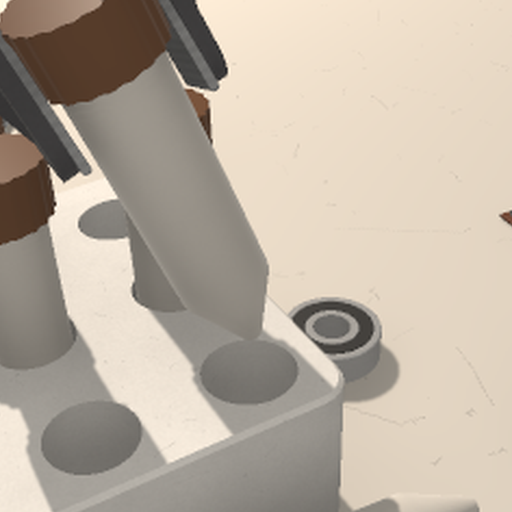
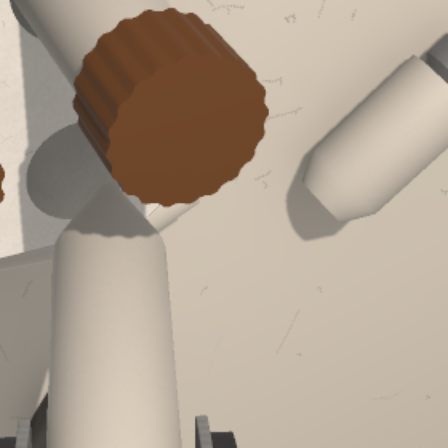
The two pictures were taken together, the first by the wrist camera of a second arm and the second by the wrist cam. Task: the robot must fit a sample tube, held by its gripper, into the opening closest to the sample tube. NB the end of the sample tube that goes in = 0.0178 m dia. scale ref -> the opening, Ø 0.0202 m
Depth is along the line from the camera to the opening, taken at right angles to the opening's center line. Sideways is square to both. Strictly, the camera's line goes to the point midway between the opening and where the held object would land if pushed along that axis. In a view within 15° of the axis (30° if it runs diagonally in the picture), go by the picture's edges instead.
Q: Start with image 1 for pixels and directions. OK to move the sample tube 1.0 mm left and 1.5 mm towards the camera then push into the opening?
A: No. Tilt the sample tube's tail end 17 deg right and 10 deg away from the camera, pivoting on its tip. Then make that move, and push it straight in.
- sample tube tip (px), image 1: (251, 331)
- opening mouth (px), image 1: (249, 371)
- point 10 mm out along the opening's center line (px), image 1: (246, 333)
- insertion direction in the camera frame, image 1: [0.01, 0.68, 0.74]
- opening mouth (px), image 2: (81, 171)
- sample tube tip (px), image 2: (108, 194)
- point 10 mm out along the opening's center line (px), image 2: (101, 203)
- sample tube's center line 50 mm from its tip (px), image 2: (113, 418)
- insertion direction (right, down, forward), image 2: [-0.36, -0.59, 0.73]
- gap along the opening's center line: 9.2 mm
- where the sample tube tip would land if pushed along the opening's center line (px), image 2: (89, 165)
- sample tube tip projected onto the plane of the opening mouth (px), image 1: (253, 366)
